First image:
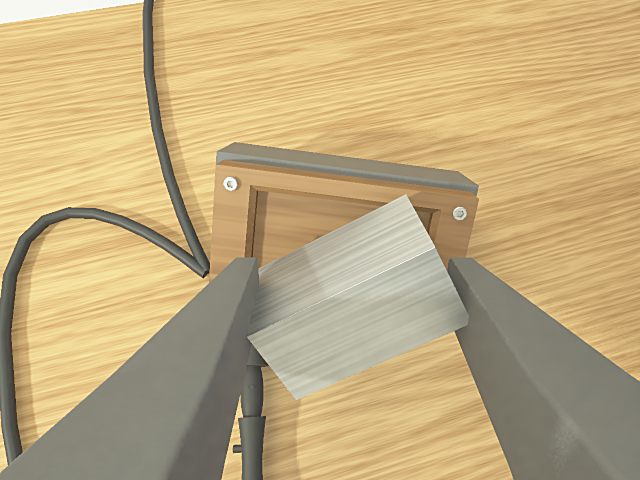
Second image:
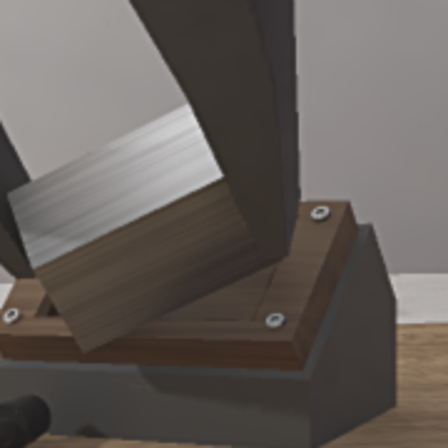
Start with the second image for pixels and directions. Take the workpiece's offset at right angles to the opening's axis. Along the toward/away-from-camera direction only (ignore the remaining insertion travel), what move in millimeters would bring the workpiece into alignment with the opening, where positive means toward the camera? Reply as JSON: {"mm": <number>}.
{"mm": -5.4}
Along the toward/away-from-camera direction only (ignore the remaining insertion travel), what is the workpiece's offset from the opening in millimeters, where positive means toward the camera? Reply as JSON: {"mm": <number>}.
{"mm": 5.4}
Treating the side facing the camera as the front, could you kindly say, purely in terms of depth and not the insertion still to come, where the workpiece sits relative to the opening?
In front of it
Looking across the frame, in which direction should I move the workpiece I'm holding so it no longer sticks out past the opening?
To the left.
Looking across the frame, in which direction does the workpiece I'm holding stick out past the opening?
To the right.
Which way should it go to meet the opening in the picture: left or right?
Left
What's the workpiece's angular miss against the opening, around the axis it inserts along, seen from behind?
36 degrees counterclockwise
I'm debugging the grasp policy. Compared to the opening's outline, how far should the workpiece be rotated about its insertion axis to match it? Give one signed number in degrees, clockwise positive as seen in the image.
36°
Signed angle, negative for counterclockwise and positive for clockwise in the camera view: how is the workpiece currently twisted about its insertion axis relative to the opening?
-36°
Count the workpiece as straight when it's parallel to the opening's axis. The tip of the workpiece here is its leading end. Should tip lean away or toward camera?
toward
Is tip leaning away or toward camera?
away
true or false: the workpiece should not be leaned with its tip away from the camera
true
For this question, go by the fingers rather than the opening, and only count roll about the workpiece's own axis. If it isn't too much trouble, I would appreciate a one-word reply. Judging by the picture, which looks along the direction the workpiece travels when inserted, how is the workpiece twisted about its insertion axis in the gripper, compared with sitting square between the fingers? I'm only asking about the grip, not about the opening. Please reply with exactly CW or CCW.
CCW
